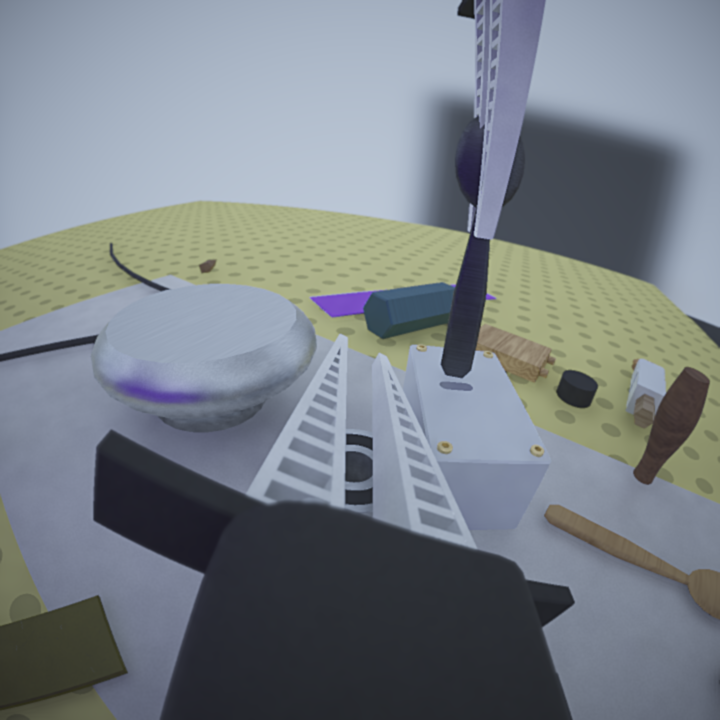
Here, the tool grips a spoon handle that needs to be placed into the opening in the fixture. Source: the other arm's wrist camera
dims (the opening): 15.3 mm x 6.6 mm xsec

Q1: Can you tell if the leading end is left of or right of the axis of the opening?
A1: left
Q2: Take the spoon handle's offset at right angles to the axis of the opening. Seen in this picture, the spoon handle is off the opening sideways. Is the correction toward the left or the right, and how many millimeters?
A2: Toward the right, 2.1 mm
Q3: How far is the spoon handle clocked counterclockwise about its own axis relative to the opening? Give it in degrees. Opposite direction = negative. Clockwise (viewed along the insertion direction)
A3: -12
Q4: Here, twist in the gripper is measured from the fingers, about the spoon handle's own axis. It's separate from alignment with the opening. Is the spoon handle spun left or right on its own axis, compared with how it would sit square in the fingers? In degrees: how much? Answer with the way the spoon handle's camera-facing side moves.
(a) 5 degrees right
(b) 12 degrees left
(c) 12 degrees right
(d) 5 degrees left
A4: b
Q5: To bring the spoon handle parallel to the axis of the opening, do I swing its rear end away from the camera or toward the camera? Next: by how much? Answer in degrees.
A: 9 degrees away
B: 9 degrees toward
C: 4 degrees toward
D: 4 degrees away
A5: B
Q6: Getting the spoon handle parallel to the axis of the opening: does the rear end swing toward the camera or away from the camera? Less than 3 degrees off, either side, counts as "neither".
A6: toward
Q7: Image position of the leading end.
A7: (454, 375)
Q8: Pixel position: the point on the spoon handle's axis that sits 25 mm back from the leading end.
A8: (465, 319)
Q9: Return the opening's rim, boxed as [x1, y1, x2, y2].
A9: [439, 381, 473, 391]
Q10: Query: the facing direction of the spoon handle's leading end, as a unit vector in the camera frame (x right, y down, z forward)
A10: [-0.12, 0.93, 0.34]
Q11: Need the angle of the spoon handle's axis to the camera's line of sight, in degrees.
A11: 70
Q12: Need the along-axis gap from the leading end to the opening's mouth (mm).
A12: 4.7
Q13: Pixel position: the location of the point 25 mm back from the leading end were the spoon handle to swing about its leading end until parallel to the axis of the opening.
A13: (466, 322)
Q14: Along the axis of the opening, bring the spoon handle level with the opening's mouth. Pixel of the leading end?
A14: (451, 385)
